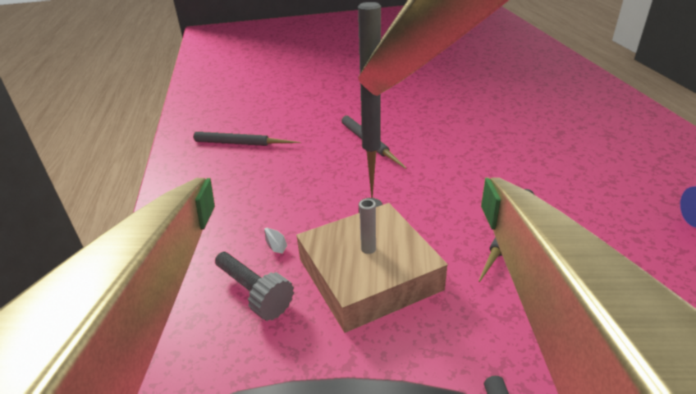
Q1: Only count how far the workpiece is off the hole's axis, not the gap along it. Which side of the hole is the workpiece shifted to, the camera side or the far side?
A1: The camera side, 2.0 mm.

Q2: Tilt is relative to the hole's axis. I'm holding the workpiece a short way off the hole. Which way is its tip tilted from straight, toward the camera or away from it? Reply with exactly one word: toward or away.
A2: toward

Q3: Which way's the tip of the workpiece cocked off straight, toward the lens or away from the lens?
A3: Toward

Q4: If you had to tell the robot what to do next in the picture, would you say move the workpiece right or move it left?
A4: I'd say move it left.
